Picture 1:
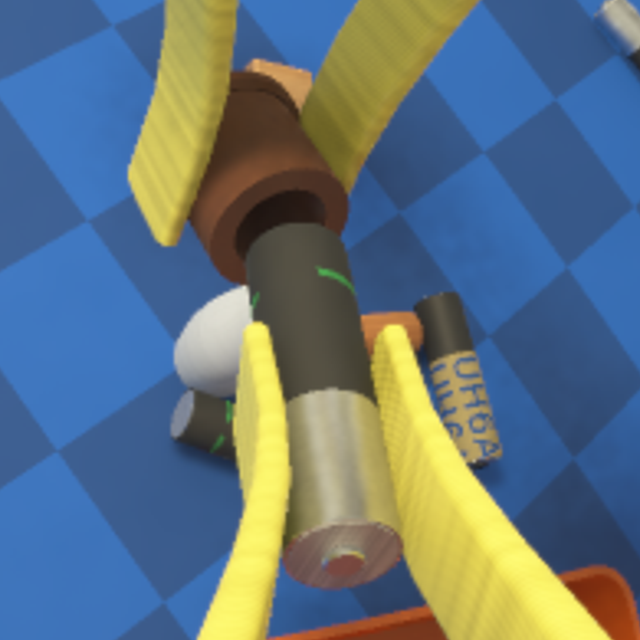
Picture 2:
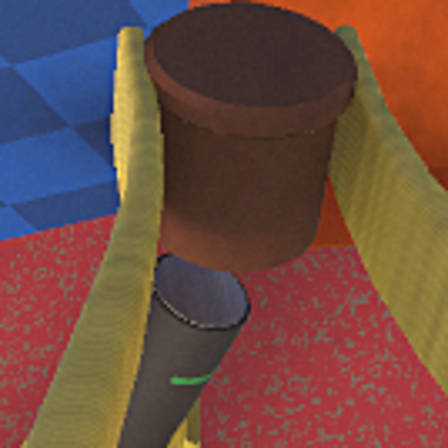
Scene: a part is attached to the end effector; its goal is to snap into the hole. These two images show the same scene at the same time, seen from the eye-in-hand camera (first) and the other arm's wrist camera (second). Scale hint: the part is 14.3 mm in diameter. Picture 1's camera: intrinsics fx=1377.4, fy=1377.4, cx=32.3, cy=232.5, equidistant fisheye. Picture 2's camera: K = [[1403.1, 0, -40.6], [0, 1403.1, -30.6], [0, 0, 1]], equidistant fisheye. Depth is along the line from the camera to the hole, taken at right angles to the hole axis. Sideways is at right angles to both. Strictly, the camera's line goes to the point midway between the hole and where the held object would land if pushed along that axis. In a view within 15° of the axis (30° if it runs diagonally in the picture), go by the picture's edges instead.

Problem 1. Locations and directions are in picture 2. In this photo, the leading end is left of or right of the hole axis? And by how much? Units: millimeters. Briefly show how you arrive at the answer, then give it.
Leading end at x=200, y=289, hole at x=230, y=214
Gap along the axis ≈ 10.0 mm
Pushed straight in, it lands at x=208, y=229
Its miss has a component of 19.6 px left
Scale that way ≈ 8.01 px/mm
Offset = 19.6 / 8.01 = 2.4 mm
Answer: left, 2.4 mm
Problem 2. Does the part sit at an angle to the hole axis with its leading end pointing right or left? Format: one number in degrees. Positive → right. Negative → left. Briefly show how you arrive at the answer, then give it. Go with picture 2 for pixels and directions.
Leading end at x=200, y=289
20 mm back along its center line: x=142, y=387
If it were straight, that would be at x=185, y=398
The difference has a component of 43.6 px left
At about 7.32 px/mm, that's 43.6 / 7.32 = 6.0 mm
Its tail end leans asin(6.0 / 20) = 17° that way, so its leading end points right
Answer: +17
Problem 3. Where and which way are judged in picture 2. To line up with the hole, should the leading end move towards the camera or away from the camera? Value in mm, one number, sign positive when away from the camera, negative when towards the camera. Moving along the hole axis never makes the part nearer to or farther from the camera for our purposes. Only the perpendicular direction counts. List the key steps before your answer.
Picture 2: leading end at x=200, y=289, hole at x=230, y=214
Picture 1: leading end at x=295, y=259, hole at x=280, y=229
Let g be the gap along the axis, d the offset away from picture 2's camera, and s the offset to the right in picture 2
s ≈ -2.5 mm
In picture 2 it looks 10.0 mm out along the axis: 0.79 g - 0.61 d - 0.01 s = 10.0
In picture 1 it looks 4.6 mm out along the axis: 0.75 g + 0.58 d + 0.32 s = 4.6
Solving: g = 9.9 mm, d = -3.5 mm
Answer: +3.5
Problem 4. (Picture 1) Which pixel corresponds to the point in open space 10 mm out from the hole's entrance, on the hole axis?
x=309, y=274
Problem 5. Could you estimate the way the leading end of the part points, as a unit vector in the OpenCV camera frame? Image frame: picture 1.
[0.02, -0.66, 0.75]
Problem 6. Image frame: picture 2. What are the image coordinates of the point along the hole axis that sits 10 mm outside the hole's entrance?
x=222, y=274
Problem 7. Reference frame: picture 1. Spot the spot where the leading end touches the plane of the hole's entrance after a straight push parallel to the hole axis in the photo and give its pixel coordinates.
x=267, y=214
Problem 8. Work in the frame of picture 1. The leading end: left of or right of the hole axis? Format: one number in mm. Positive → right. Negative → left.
-0.5
